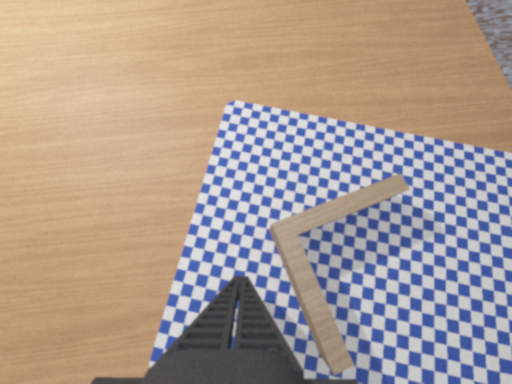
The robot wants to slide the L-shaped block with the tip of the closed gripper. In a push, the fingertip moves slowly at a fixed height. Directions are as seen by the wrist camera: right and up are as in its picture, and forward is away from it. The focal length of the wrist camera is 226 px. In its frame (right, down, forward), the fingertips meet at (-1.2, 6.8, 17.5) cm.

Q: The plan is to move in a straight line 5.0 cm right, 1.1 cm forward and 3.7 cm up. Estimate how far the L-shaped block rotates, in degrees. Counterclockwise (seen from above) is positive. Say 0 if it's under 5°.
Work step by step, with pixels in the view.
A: The push goes from (241, 280) to (302, 230).
In the view, it goes mostly right.
The center of mass is at (323, 245).
The push's line passes above the center of mass.
Pushing right, above the center of mass, turns it clockwise.
Answer: -12

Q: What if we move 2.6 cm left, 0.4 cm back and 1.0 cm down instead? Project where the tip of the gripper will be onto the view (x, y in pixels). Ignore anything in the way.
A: (206, 295)

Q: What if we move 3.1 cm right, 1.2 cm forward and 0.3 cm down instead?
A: (279, 278)
